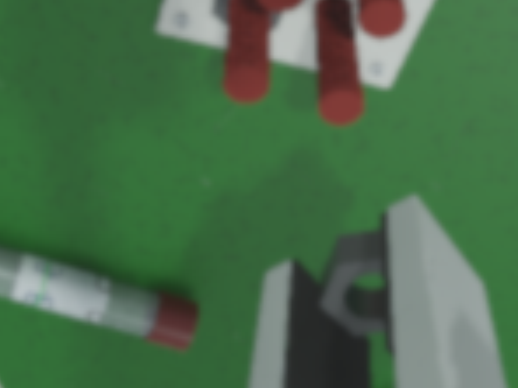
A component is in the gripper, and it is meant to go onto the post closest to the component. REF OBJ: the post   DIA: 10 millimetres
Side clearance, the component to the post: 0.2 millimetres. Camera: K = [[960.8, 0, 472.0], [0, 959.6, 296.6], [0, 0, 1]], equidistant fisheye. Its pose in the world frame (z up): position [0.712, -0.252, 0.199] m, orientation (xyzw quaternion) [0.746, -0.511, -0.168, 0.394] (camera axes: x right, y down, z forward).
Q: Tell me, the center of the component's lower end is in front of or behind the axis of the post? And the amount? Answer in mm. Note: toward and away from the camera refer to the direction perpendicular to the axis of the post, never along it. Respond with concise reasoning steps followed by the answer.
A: Leading end at (373, 265), post at (341, 108)
Gap along the axis ≈ 45.0 mm
Pushed straight on, it lands at (355, 106)
Its miss has a component of 0.9 px toward the viewer
Scale that way ≈ 3.75 px/mm
Offset = 0.9 / 3.75 = 0.2 mm
Answer: in front, 0.2 mm

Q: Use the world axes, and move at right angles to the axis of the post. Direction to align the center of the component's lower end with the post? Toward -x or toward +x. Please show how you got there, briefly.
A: Move to the right ≈ -2.9 mm, along [0.42, -0.91, 0.00]
Move away from the viewer ≈ 0.2 mm, along [-0.91, -0.42, 0.00]
x: -2.9 × 0.42 + 0.2 × -0.91 = -1.4 mm
Answer: -x

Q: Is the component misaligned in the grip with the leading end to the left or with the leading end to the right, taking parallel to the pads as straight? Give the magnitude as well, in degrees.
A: 0°

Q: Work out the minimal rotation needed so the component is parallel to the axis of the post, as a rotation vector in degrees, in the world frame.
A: [7, -7, 0]

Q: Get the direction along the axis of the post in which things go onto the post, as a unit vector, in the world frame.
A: [0.00, 0.00, -1.00]

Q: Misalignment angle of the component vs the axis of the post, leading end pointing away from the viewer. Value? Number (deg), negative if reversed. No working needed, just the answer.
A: 9

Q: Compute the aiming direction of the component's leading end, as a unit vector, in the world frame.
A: [-0.11, -0.12, -0.99]

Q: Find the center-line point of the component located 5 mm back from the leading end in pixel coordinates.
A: (373, 284)

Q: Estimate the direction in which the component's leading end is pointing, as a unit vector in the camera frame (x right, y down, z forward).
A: [-0.10, -0.66, 0.75]

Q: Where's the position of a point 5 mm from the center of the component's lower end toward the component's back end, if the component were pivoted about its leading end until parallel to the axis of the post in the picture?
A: (375, 287)
